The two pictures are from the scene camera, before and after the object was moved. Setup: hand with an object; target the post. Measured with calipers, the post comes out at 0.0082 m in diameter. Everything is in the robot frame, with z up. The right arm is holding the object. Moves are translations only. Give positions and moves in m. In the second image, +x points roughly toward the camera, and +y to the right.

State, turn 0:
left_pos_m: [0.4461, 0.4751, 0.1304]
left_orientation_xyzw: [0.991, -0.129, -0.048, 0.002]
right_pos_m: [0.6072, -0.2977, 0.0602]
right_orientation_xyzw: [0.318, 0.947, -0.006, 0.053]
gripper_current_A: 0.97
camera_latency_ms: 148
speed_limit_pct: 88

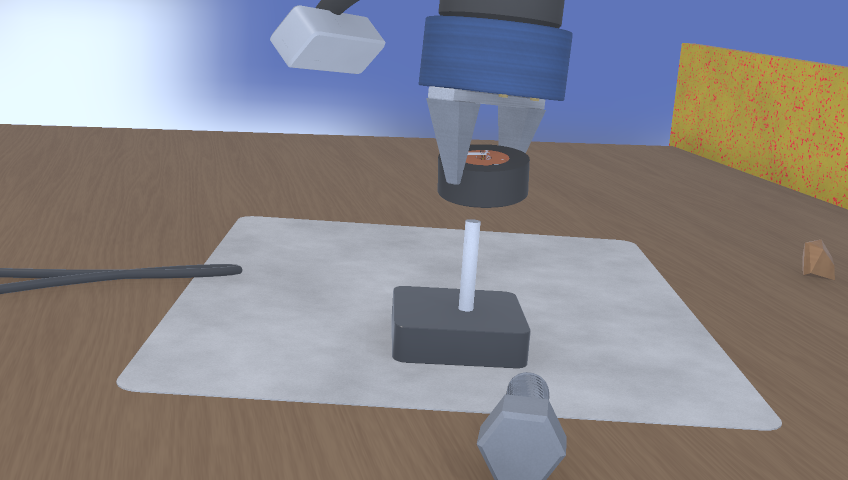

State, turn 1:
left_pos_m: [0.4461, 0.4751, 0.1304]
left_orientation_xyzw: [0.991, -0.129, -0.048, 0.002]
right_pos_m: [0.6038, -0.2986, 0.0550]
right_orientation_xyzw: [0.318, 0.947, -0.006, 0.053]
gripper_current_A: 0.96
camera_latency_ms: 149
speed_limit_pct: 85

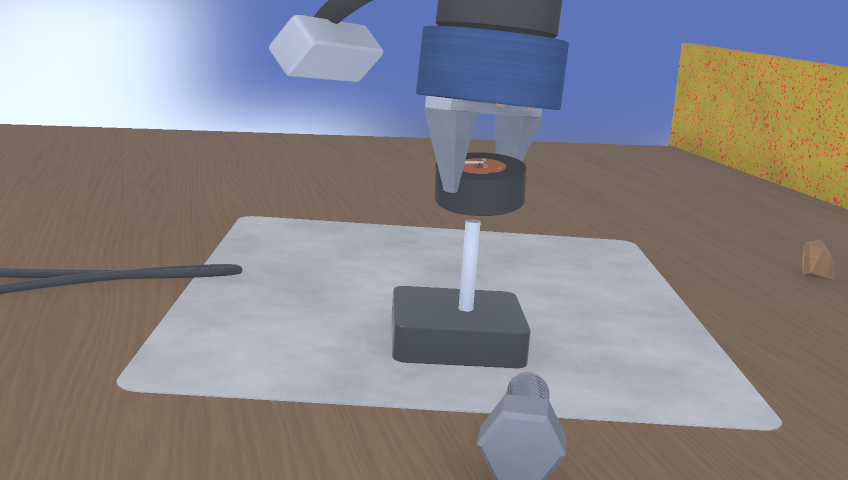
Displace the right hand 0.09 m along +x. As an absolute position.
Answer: [0.6938, -0.2986, 0.0550]
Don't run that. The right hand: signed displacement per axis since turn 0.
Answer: [-0.0034, -0.0009, -0.0052]
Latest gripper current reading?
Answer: 0.96 A
